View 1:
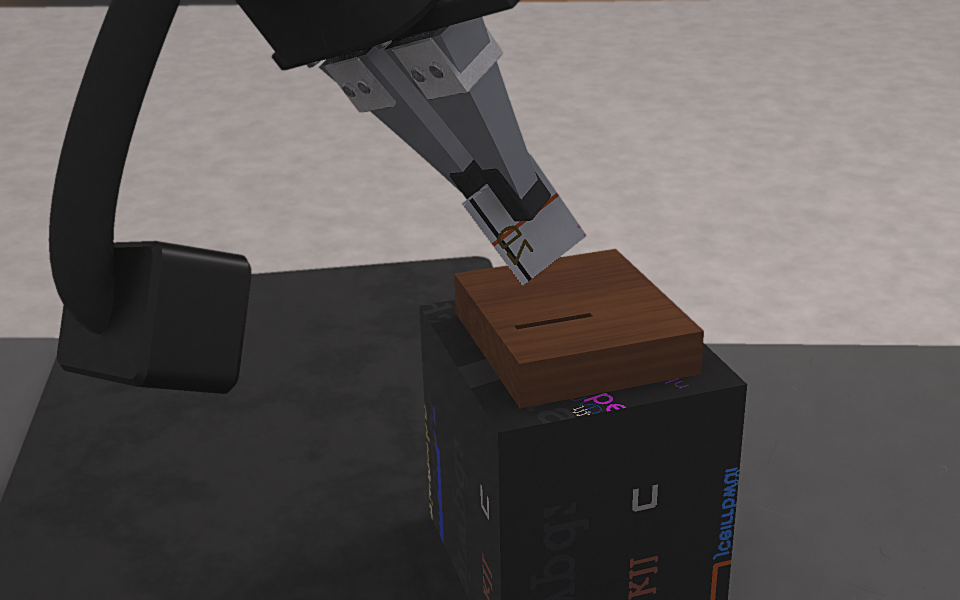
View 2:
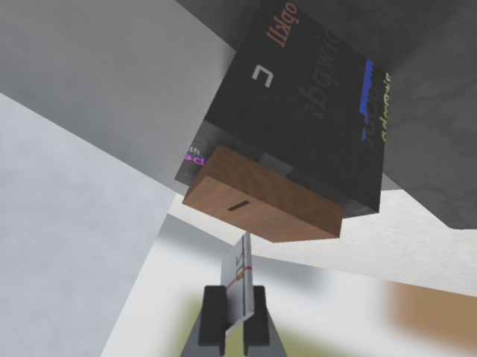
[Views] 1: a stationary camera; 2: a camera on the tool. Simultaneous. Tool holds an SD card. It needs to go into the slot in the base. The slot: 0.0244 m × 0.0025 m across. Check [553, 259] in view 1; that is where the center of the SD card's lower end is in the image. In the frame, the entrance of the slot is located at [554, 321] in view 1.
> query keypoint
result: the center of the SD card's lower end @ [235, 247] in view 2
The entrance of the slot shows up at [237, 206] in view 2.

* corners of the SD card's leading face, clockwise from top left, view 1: [520, 283], [584, 233], [587, 236], [523, 286]
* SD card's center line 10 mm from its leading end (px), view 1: [536, 235]
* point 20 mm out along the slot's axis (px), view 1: [554, 259]
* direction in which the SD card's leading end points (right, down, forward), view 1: [0.55, 0.71, 0.45]
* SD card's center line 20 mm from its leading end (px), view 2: [234, 292]
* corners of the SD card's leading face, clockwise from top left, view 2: [245, 231], [250, 232], [225, 261], [221, 260]
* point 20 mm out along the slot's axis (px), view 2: [222, 248]
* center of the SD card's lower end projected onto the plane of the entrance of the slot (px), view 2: [246, 212]
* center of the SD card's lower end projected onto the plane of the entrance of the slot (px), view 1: [553, 311]
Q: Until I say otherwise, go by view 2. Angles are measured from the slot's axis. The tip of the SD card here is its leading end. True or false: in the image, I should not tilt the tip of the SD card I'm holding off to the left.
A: True
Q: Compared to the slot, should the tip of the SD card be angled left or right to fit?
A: Right.
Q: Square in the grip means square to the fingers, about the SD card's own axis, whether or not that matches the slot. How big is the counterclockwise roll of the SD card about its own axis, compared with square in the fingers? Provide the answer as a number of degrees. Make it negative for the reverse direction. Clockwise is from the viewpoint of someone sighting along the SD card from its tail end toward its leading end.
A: -27
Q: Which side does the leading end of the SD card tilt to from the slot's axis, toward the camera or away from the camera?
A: away
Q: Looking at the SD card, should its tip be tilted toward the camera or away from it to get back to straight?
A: toward
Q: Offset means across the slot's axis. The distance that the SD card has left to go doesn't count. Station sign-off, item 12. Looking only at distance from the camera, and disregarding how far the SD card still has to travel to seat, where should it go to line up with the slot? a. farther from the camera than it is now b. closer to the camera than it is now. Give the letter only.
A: b
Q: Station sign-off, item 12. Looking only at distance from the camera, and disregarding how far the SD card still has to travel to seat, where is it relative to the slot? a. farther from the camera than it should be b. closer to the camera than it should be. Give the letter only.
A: a
